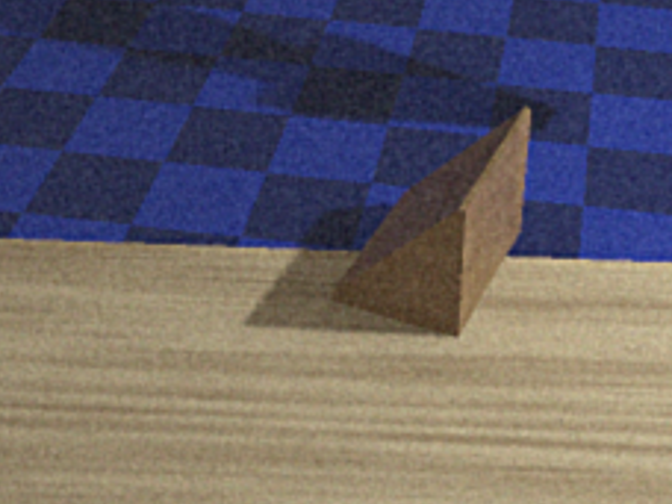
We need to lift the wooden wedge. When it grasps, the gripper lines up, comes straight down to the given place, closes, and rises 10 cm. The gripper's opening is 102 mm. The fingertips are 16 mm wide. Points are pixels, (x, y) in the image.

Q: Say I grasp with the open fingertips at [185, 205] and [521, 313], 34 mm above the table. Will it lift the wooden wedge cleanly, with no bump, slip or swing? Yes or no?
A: No
